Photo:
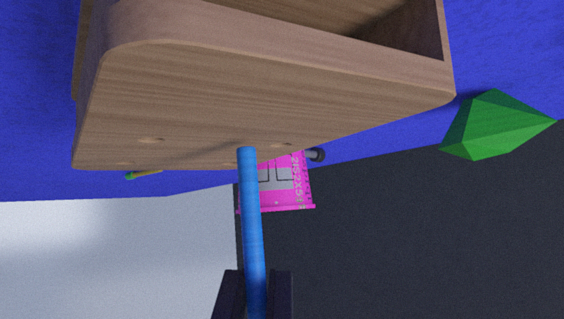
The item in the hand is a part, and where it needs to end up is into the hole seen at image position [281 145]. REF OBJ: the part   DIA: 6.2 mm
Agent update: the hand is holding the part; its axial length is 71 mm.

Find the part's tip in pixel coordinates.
(245, 148)

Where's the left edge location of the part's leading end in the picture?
(235, 148)

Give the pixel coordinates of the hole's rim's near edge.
(281, 143)

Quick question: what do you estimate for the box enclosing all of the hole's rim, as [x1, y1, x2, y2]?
[271, 143, 290, 146]

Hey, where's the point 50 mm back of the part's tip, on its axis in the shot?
(257, 312)

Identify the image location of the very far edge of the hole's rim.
(280, 146)

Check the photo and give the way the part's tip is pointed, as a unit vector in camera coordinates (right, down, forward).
[-0.09, -0.98, 0.17]

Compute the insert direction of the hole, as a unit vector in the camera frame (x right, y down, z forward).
[-0.08, -0.99, 0.14]

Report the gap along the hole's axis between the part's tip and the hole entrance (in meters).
0.0028 m

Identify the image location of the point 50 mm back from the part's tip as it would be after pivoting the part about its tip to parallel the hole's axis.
(255, 311)

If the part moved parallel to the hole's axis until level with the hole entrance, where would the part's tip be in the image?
(245, 139)

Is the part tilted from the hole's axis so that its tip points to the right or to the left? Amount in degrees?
Left, 0.8°

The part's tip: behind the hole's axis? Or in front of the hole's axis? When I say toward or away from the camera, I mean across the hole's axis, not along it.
In front

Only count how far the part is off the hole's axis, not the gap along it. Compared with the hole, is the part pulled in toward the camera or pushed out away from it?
Pulled in
